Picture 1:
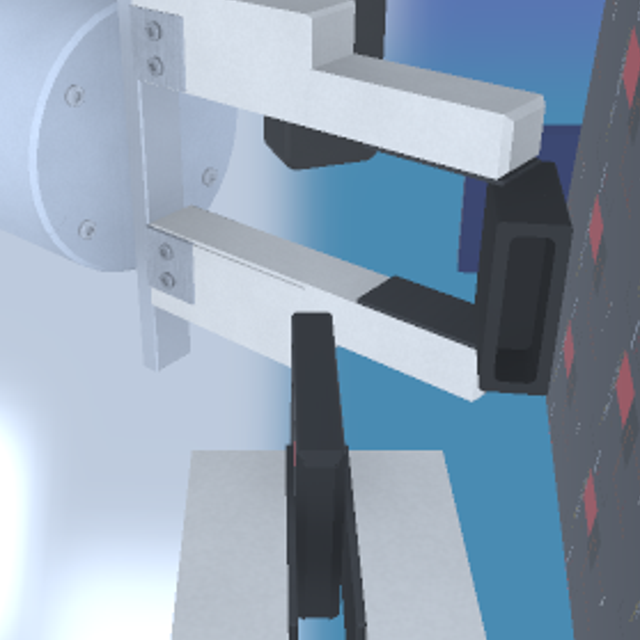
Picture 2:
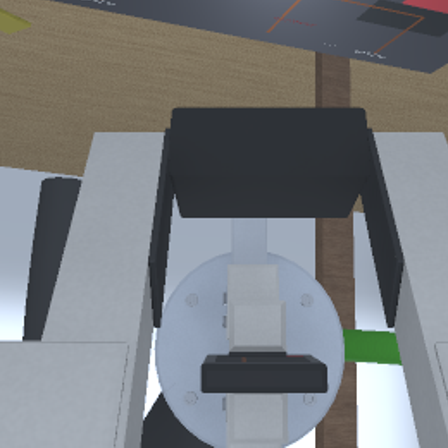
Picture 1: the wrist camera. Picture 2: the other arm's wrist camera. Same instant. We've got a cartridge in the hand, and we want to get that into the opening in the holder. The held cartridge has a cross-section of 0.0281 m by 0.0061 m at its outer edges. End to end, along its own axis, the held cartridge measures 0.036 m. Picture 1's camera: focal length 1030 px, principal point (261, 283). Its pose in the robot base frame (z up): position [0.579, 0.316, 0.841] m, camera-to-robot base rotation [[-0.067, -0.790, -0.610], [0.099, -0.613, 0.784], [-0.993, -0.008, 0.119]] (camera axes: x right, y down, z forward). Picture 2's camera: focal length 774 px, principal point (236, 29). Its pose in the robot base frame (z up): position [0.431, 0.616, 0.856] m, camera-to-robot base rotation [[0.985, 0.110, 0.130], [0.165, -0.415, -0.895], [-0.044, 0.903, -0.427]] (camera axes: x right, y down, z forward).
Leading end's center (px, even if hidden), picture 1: (310, 384)
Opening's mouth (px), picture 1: (523, 312)
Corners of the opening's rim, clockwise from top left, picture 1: (510, 235), (557, 238), (535, 384), (492, 380)
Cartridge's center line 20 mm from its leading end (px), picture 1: (314, 465)
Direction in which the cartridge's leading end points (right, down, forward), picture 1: [0.01, -0.48, 0.88]
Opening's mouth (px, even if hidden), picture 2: (263, 188)
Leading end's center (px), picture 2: (264, 378)
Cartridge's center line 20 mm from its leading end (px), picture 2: (261, 371)
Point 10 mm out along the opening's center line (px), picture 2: (262, 201)
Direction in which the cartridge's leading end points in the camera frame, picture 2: [0.00, -0.34, -0.94]
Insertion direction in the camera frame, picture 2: [0.00, -0.46, -0.89]
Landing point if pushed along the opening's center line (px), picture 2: (269, 369)
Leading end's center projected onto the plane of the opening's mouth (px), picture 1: (327, 297)
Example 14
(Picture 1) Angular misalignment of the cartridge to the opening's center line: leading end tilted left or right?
Left
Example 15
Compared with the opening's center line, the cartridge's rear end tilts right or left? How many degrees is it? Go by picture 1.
8° right
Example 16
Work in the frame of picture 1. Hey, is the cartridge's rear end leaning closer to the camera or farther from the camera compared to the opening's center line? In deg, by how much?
1° farther
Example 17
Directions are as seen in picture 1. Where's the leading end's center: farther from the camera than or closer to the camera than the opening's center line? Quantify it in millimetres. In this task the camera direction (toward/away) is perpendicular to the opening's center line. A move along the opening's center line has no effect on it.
2.1 mm closer
